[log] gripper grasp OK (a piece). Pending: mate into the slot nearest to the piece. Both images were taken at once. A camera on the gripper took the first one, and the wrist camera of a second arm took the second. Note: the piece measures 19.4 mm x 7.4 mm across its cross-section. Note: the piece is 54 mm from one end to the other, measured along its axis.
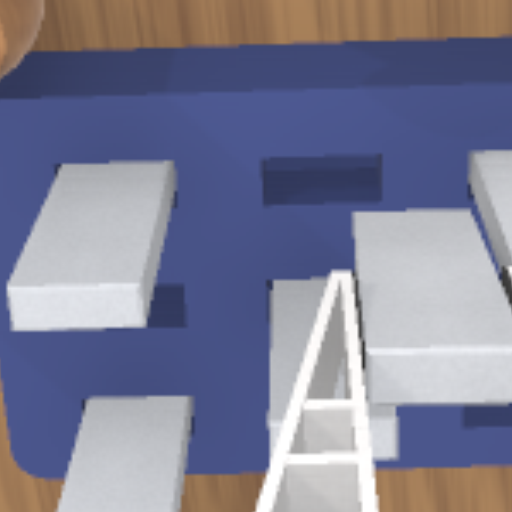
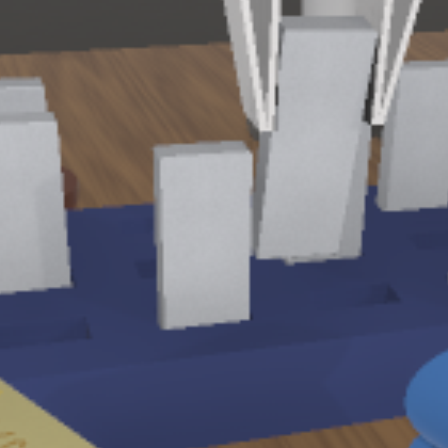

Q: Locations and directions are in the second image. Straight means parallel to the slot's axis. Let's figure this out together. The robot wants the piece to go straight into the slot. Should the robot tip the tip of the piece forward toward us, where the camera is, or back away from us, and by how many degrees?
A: Forward toward us, 9 degrees.

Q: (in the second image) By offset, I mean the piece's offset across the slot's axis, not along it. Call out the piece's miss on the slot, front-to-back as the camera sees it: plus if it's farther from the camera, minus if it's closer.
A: -1.6 mm

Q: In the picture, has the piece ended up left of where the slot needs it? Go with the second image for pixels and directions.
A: Yes

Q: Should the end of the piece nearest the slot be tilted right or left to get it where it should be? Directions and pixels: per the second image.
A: right

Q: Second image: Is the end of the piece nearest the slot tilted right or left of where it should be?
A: left
